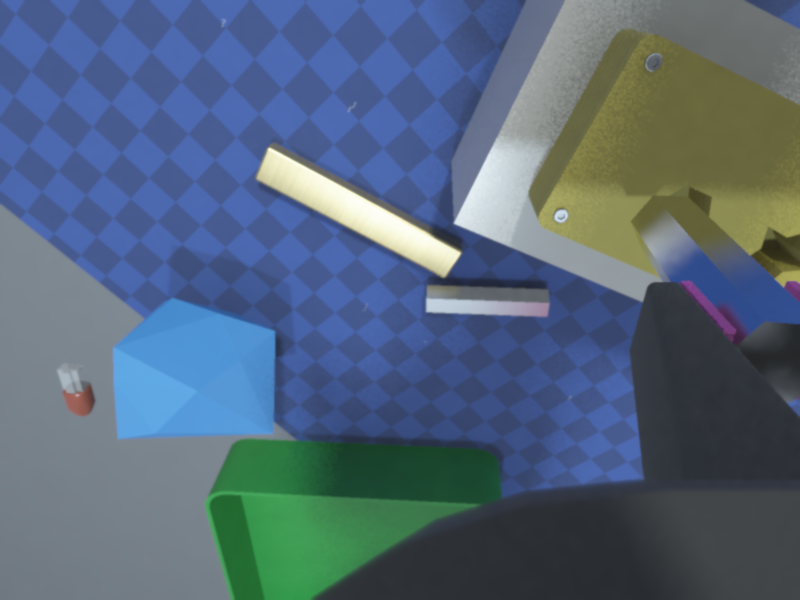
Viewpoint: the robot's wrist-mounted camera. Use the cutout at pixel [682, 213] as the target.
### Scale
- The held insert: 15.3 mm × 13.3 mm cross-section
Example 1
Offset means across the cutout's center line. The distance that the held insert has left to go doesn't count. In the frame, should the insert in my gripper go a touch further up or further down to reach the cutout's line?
down
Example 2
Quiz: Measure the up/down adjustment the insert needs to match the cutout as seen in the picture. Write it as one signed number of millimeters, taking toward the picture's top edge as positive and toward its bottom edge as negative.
-5.6 mm
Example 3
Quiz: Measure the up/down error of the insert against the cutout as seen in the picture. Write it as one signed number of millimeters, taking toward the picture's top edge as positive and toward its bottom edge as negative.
+5.6 mm
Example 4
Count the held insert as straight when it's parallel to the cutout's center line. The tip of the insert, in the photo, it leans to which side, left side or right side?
right
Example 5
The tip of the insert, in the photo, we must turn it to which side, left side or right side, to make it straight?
left
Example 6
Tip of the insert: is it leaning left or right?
Right.
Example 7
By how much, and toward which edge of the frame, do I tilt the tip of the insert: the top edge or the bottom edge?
2° toward the top edge
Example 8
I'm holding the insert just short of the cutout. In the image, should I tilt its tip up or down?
Up
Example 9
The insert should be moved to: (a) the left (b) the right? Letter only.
b
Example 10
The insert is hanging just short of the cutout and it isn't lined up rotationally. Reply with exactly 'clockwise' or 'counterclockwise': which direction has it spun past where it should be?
counterclockwise
